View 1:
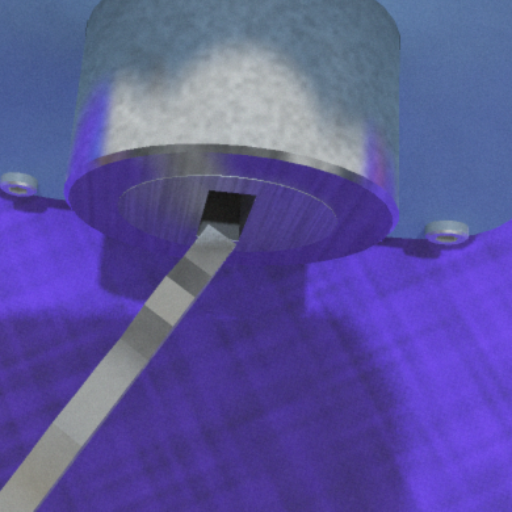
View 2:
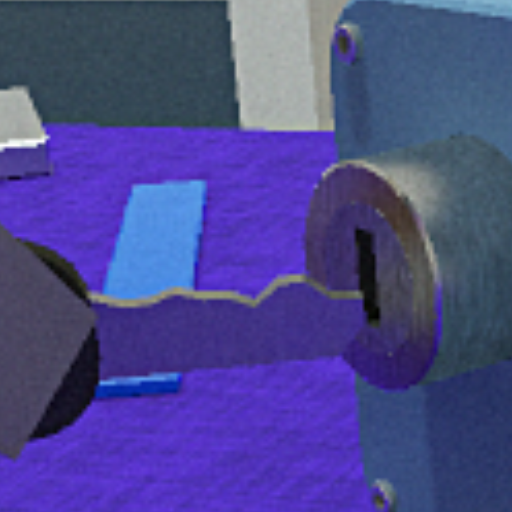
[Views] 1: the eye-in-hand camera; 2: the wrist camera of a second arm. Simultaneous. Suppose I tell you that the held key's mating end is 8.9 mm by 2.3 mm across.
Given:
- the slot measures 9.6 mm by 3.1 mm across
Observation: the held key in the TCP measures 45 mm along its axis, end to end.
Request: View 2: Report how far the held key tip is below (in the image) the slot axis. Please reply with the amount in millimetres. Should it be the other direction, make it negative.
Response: +2.5
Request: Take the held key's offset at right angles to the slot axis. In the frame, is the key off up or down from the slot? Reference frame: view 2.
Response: down
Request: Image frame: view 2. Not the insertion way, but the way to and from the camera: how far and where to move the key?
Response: 0.9 mm closer to the camera
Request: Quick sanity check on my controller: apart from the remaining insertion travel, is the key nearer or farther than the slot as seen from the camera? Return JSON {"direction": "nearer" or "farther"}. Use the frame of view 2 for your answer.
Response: {"direction": "farther"}
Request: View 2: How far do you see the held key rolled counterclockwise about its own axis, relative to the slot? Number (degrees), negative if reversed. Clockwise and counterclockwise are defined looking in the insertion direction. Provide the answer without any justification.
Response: -3
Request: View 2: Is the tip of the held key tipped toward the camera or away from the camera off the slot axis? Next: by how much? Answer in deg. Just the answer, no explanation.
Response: Toward, 29°
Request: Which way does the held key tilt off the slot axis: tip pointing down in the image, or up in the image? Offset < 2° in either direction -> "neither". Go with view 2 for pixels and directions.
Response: Down
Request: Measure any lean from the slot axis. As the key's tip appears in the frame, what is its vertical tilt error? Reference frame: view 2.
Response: Tip tilted down
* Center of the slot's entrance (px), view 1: [224, 216]
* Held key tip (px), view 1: [219, 239]
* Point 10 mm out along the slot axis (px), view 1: [213, 360]
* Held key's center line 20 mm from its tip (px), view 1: [44, 467]
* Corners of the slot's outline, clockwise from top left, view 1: [208, 189], [257, 194], [238, 240], [196, 235]
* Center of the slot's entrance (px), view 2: [367, 278]
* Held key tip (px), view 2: [363, 307]
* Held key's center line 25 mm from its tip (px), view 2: [103, 332]
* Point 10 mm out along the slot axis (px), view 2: [280, 301]
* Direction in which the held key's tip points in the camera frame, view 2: [0.99, -0.11, 0.05]
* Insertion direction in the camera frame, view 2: [0.81, -0.31, 0.50]
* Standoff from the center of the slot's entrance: 0.8 mm
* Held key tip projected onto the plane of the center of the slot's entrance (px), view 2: [370, 305]
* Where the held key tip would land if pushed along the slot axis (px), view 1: [220, 228]
